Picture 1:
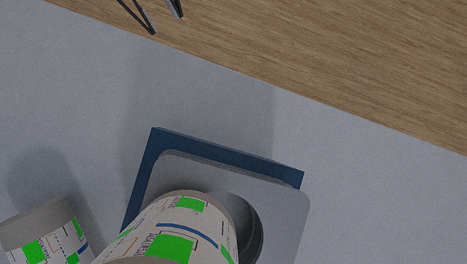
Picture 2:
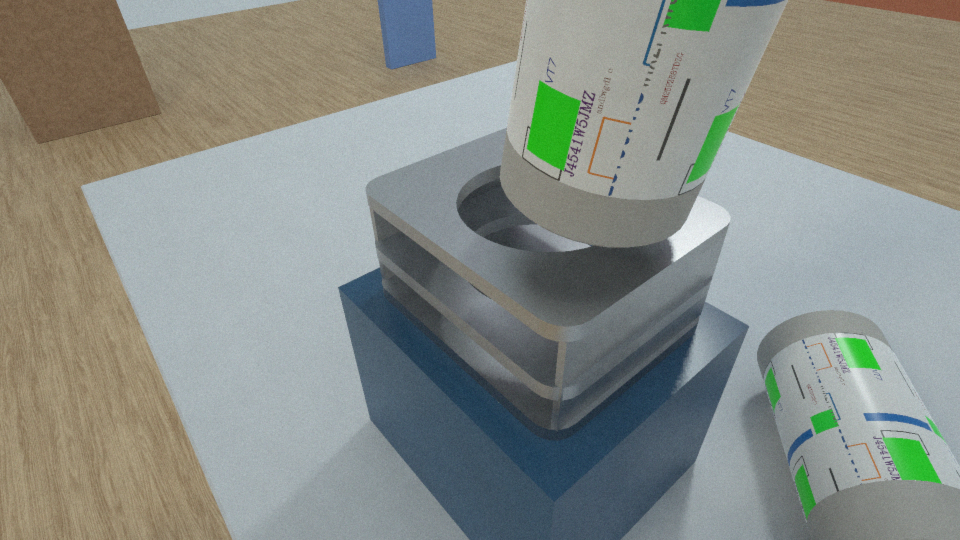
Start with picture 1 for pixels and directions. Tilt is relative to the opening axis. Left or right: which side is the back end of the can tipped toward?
Left
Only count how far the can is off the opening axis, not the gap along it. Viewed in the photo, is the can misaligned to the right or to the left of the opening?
Left
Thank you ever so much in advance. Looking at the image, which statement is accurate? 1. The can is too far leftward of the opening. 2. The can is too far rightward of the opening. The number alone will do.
1
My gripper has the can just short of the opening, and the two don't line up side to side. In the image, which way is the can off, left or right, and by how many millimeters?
Left, 20.0 mm
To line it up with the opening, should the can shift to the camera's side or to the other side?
the other side
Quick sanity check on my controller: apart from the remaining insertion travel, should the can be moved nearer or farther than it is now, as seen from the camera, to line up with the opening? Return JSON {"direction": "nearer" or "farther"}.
{"direction": "farther"}
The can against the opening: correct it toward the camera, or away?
away
